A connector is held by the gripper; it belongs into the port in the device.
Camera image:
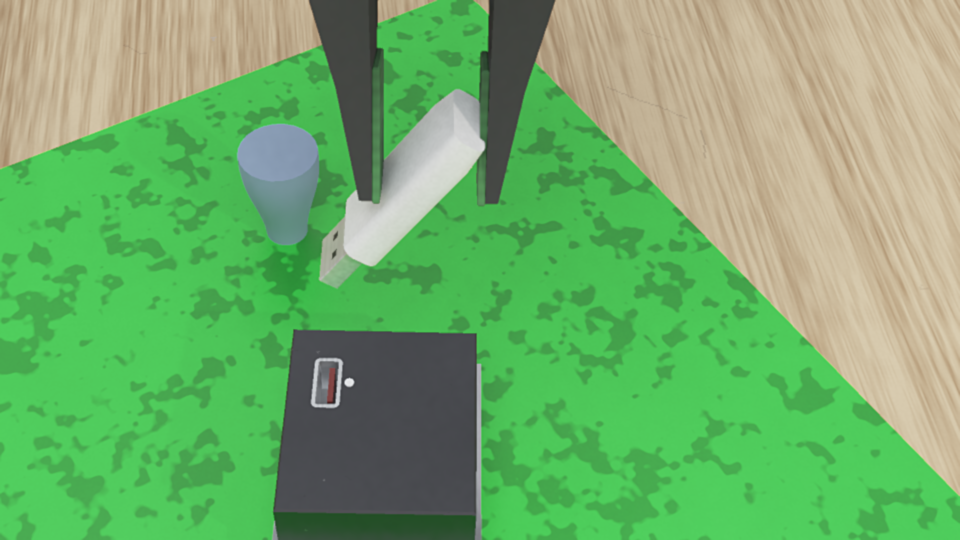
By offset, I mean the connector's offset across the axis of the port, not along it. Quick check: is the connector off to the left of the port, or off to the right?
It's off to the right.
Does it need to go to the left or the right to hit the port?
left
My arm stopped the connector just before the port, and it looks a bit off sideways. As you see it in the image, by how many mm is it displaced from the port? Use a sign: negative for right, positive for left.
-3.0 mm
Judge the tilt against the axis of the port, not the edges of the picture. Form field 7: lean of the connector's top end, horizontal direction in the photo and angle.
Right, 35°
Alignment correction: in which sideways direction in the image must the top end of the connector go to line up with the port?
Left
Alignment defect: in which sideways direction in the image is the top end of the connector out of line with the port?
Right
